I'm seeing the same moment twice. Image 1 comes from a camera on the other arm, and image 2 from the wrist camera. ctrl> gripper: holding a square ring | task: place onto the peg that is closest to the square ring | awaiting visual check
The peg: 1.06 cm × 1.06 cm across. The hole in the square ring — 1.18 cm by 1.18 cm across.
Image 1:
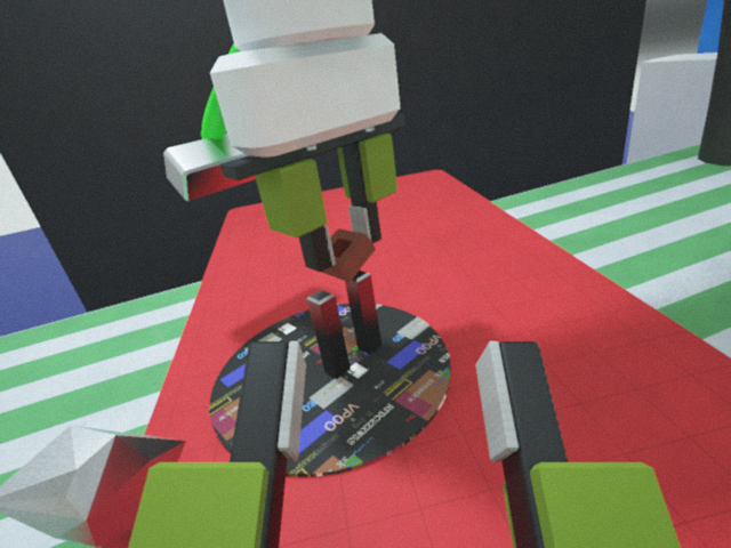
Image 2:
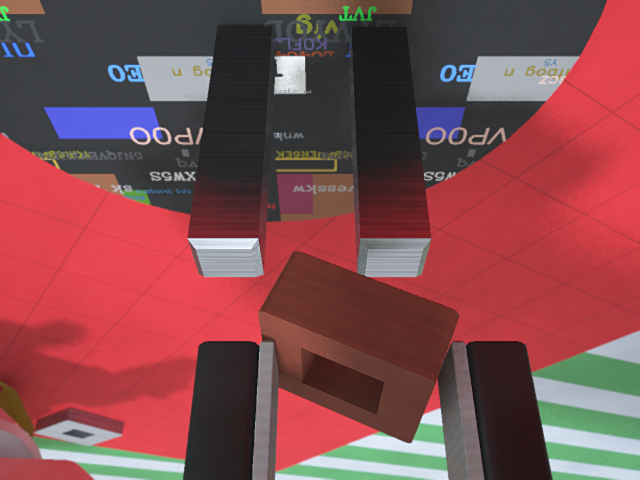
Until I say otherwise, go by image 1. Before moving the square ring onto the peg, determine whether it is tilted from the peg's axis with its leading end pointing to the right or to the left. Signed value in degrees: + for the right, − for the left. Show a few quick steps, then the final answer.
Leading end at (348, 261)
10 mm back along its center line: (339, 248)
If it were straight, that would be at (345, 243)
The difference has a component of 6.6 px to the left
At about 1.94 px/mm, that's 6.6 / 1.94 = 3.4 mm
Its rear end leans asin(3.4 / 10) = 20° that way, so its leading end points to the right
Final answer: +20

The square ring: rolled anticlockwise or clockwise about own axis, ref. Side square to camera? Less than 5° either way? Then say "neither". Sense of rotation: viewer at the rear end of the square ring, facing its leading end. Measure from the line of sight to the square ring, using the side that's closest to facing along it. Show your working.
Across its leading end, its midline runs from (334, 277) to (361, 244)
Square to the camera, that would run from (330, 274) to (366, 247)
So it's rolled about 25° anticlockwise
Final answer: Anticlockwise

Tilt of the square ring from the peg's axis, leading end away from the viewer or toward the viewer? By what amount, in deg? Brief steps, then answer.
Leading end at (348, 261)
10 mm back along its center line: (339, 248)
If it were straight, that would be at (345, 243)
The difference has a component of 1.7 px toward the viewer
At about 0.77 px/mm, that's 1.7 / 0.77 = 2.2 mm
Its rear end leans asin(2.2 / 10) = 13° that way, so its leading end points away from the viewer
Final answer: Away, 13°

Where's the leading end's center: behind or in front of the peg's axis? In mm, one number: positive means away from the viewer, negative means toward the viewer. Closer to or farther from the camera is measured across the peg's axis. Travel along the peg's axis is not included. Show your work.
Image 1: leading end at (348, 261), peg at (357, 273)
Image 2: leading end at (368, 321), peg at (392, 263)
Let g be the gap along the axis, d the offset away from image 1's camera, and s the offset to the right in image 1
s ≈ -3.4 mm
In image 1 it looks 7.6 mm out along the axis: 0.89 g + 0.46 d = 7.6
In image 2 it looks 8.2 mm out along the axis: 0.86 g - 0.36 d + 0.37 s = 8.2
Solving: g = 9.9 mm, d = -2.6 mm
Final answer: -2.6
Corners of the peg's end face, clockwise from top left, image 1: (346, 275), (357, 269), (367, 272), (356, 279)
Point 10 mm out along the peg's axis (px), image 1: (354, 257)
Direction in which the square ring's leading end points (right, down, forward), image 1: [0.44, 0.64, 0.63]
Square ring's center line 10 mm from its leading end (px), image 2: (341, 379)
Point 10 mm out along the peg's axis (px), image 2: (397, 321)
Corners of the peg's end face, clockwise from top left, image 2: (368, 249), (423, 249), (416, 276), (364, 276)
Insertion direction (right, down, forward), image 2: [0.00, -0.83, 0.55]
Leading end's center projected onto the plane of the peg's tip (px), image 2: (365, 263)
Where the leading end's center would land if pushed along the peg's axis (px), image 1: (351, 277)
